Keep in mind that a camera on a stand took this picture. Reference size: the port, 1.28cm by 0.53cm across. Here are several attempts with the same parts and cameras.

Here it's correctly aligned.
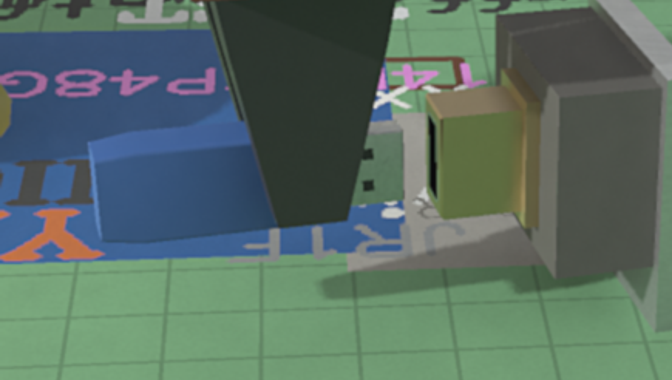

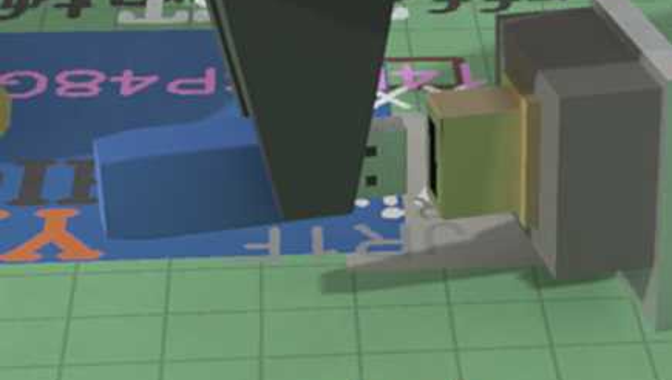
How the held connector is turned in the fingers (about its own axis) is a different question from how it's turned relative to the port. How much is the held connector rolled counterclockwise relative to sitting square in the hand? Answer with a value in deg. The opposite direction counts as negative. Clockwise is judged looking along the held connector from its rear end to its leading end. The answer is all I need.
-12
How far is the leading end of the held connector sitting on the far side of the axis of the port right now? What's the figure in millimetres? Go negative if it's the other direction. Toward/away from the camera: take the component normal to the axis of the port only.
1.4
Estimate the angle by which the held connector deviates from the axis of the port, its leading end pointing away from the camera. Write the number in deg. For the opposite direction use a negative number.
0
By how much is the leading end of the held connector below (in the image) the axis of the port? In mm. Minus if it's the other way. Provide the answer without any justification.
-0.8
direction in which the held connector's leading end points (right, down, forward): [0.94, -0.14, 0.30]

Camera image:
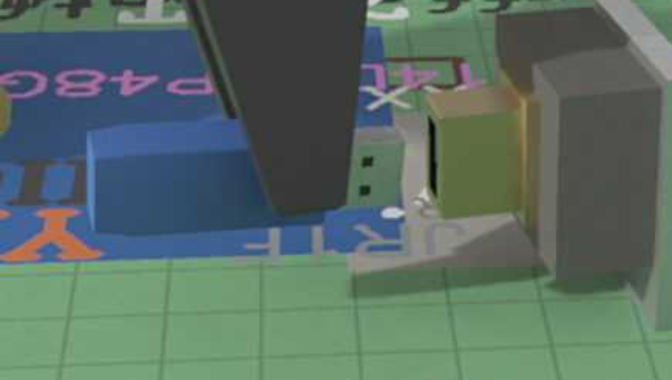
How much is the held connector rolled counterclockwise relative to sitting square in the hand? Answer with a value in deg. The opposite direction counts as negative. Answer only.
-28
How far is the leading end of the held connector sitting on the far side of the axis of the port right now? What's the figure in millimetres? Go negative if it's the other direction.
-1.9
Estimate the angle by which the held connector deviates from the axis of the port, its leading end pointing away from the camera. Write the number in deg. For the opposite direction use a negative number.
2
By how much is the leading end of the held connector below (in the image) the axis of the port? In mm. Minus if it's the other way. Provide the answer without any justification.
0.9
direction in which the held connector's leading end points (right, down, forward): [0.93, -0.08, 0.35]

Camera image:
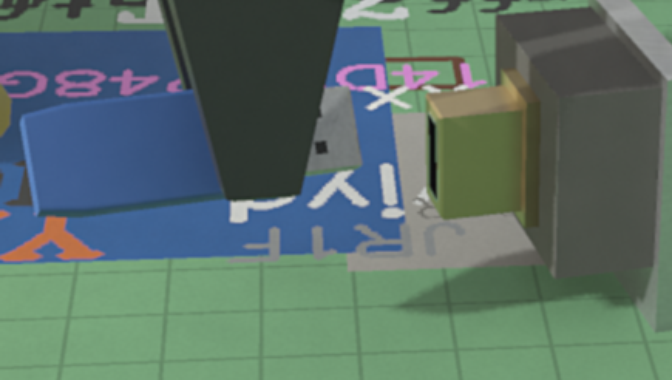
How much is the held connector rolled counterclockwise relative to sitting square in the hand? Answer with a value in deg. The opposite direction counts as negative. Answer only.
28
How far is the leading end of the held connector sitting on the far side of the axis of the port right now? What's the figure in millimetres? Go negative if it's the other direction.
-14.4
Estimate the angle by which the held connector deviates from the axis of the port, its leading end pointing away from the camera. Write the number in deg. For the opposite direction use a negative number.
3
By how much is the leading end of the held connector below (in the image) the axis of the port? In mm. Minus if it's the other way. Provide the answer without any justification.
-5.6
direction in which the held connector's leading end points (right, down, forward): [0.92, -0.15, 0.35]

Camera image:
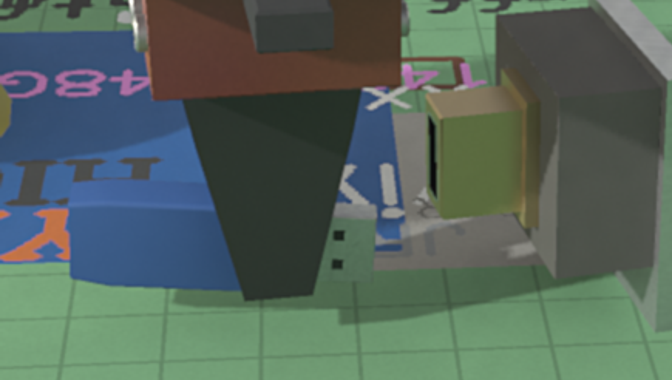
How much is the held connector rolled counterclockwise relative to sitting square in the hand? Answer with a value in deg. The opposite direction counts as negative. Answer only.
0
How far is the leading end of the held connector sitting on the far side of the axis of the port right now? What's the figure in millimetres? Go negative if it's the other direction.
6.5
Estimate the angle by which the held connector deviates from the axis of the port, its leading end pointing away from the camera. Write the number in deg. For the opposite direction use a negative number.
-9
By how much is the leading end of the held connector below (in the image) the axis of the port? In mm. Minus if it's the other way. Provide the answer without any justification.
12.6
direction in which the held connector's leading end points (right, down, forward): [0.98, 0.04, 0.17]

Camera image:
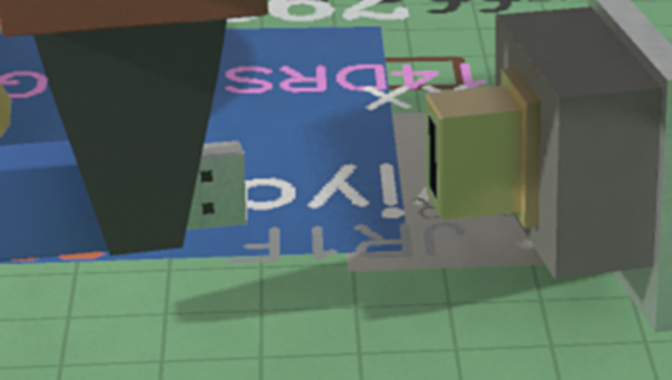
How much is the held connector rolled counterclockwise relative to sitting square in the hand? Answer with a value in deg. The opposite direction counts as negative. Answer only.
3
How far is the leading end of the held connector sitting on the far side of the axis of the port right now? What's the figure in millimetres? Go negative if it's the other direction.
-2.2
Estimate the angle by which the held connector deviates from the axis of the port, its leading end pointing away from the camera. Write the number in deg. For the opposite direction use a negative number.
0
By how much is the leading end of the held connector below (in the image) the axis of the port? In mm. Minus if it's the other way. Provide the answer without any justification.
0.9
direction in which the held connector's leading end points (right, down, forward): [0.94, -0.11, 0.31]
